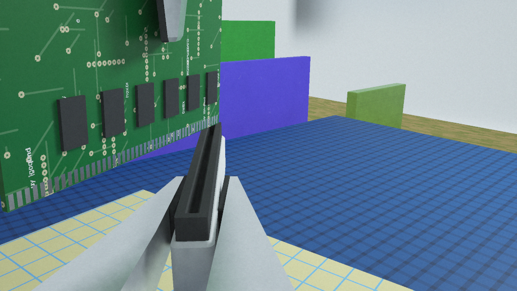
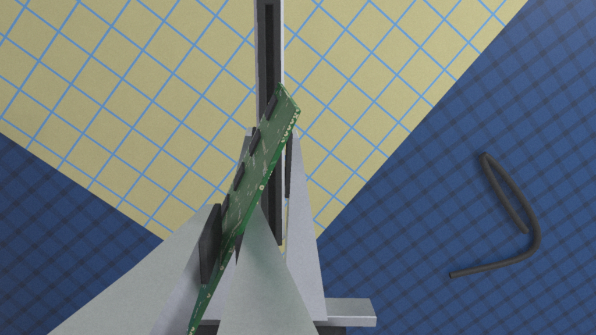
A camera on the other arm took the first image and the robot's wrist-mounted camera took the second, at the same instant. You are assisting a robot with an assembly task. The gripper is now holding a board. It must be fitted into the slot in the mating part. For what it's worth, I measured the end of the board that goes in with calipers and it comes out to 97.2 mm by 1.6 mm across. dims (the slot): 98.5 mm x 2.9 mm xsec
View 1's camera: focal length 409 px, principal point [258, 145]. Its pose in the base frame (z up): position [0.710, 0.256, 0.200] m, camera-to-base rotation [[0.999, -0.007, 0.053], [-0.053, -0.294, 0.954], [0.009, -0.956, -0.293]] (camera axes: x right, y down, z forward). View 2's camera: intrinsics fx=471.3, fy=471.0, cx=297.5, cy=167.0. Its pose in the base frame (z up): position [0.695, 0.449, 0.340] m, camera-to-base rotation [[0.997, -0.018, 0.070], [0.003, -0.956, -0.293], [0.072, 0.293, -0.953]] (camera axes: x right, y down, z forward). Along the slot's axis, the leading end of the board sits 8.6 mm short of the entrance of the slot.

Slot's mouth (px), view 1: [205, 154]
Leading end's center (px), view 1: [145, 153]
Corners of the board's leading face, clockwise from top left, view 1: [13, 207], [212, 123], [216, 124], [18, 208]
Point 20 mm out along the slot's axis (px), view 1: [203, 103]
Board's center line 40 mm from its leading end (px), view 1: [142, 23]
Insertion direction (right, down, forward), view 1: [0.00, 0.96, 0.29]
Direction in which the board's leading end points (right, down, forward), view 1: [-0.05, 0.96, 0.29]
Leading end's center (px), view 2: [229, 191]
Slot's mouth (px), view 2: [270, 131]
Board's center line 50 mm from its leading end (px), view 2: [226, 247]
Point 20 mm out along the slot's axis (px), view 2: [271, 142]
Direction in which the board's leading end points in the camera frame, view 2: [-0.12, -0.29, 0.95]
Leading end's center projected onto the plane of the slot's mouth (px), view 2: [231, 184]
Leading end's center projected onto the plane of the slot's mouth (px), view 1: [148, 177]
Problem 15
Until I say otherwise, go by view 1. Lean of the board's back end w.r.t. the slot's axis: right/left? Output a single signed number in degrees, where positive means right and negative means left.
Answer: 3
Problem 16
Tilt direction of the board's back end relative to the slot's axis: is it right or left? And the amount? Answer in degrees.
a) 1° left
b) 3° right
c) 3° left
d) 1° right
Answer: b
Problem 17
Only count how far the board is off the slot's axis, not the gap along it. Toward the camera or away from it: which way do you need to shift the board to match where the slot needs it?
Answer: Away
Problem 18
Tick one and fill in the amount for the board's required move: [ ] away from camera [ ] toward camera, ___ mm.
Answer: Away from camera, 20.4 mm
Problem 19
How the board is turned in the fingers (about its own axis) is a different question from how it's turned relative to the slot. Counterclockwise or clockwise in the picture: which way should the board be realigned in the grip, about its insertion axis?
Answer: counterclockwise
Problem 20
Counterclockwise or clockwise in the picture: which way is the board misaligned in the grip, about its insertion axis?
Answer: clockwise
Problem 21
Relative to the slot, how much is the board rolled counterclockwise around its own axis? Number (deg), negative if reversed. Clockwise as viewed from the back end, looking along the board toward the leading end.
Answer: -26
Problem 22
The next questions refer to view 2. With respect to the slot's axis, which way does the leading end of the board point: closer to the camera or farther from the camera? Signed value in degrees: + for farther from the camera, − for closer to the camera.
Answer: 0
